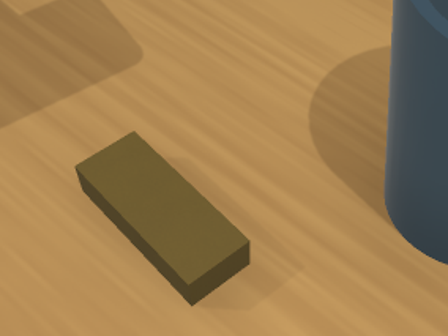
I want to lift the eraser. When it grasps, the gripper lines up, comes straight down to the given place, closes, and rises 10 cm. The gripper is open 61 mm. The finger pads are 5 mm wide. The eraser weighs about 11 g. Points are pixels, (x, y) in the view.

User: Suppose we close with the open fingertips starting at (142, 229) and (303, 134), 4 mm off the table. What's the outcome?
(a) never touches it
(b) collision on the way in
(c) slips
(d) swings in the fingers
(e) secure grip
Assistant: b
